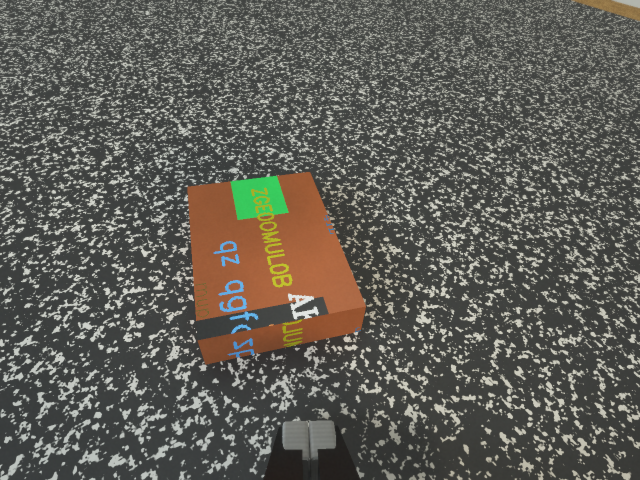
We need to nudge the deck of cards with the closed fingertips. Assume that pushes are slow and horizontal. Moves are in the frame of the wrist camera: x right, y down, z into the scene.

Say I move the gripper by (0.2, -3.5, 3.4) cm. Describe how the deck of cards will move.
It slides, and turns counterclockwise by about 10° (seen from above).

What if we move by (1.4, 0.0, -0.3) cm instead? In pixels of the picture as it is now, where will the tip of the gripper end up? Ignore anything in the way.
(354, 437)

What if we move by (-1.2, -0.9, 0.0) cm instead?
(270, 403)
